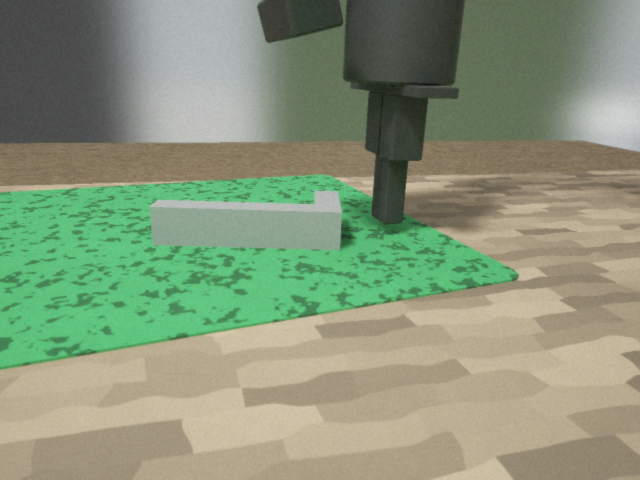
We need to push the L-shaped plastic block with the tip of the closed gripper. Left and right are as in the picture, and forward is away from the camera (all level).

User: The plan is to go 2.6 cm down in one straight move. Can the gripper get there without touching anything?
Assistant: No
